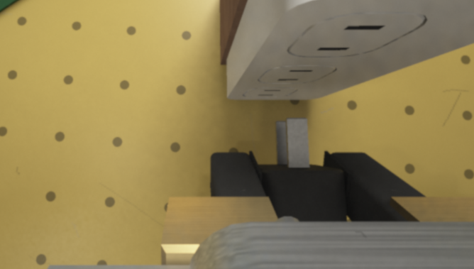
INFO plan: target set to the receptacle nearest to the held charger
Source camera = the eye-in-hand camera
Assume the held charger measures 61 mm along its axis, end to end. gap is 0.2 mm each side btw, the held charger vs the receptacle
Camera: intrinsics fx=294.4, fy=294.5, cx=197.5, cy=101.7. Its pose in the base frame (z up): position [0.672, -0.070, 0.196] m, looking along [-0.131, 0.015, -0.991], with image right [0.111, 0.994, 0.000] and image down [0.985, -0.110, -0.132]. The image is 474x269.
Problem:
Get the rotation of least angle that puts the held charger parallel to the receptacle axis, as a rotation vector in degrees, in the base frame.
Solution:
[0, 0, 0]
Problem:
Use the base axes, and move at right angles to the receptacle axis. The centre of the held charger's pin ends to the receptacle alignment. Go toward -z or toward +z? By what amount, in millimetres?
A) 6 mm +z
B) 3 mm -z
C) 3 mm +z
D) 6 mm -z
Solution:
A
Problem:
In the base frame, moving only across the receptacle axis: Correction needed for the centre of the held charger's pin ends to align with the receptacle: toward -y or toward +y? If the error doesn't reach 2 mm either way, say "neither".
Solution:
neither
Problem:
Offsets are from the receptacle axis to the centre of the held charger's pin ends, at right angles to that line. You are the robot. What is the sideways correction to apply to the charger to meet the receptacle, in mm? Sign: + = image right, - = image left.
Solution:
+2 mm
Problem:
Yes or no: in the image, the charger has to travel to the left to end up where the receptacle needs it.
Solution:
No
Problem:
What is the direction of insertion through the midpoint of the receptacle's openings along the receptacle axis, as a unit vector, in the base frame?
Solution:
[-0.99, 0.11, 0.00]
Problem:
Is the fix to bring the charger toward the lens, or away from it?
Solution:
Toward the lens, 5 mm.
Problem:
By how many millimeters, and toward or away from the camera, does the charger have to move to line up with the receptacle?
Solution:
5 mm toward the camera.
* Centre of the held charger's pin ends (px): (289, 119)
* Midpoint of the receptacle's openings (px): (293, 75)
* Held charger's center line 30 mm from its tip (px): (294, 212)
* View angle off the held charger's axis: 86 degrees
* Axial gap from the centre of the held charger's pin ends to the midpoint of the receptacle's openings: 14 mm
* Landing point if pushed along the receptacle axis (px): (288, 79)
